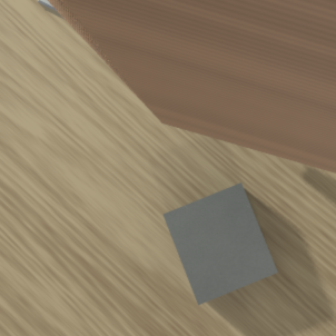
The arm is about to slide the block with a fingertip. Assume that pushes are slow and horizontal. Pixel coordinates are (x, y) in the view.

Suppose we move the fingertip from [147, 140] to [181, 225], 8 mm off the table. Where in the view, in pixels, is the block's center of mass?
[221, 242]

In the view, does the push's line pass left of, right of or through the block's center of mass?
Left of it

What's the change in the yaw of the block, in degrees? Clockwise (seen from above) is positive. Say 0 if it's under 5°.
-16
